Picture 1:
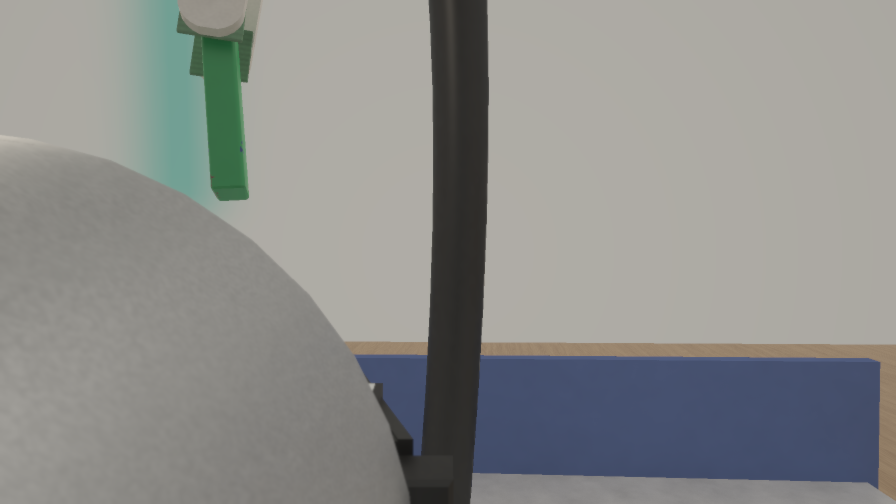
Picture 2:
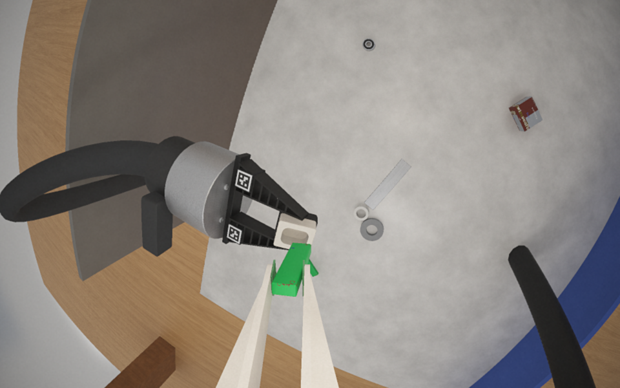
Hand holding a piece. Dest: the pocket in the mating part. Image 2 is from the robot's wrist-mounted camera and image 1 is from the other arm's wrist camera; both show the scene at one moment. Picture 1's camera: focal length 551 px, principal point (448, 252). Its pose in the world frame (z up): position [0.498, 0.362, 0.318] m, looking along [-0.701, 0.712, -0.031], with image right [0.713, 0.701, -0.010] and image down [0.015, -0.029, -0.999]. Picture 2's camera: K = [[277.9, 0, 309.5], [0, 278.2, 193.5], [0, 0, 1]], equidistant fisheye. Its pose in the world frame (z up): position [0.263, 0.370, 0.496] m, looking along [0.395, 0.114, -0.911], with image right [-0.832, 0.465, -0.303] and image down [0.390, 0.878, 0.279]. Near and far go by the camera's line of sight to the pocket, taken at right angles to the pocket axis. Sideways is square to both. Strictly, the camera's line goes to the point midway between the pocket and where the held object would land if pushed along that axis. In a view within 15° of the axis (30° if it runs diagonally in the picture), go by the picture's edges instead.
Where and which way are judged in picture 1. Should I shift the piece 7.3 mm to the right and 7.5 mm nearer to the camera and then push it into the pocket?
No. Swing the piece's tail end 10 degrees to the right and 7 degrees further from the camera, pivoting on its leading end. Roll it 15 degrees clockwise, as seen from its tail end. Then make that move, and slide it straight in.
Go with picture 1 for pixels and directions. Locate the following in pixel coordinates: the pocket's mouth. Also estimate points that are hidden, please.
(252, 295)
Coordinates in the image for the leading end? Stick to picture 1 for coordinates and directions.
(231, 194)
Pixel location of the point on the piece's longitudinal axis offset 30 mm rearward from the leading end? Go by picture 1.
(223, 81)
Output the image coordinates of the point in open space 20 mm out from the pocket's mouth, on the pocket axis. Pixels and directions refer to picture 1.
(260, 214)
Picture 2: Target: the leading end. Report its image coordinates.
(301, 247)
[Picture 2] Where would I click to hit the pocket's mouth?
(294, 237)
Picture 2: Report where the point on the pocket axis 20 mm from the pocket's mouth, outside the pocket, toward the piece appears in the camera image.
(293, 251)
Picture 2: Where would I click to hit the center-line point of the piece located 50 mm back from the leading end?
(286, 284)
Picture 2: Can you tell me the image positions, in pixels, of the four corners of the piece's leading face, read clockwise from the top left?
(292, 242), (310, 244), (310, 252), (292, 251)
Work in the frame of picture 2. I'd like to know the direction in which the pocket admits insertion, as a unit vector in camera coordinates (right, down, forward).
[0.00, -0.38, 0.92]
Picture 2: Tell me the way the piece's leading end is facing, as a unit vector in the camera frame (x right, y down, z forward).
[0.15, -0.23, 0.96]
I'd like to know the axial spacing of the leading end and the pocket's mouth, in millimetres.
26.9 mm
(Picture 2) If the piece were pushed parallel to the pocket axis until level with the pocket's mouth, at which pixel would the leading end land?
(302, 229)
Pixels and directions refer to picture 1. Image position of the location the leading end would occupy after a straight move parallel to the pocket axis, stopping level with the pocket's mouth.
(218, 299)
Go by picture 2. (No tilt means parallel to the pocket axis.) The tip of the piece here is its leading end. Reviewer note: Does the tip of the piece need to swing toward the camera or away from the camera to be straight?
The tip needs to swing 8° toward the camera.
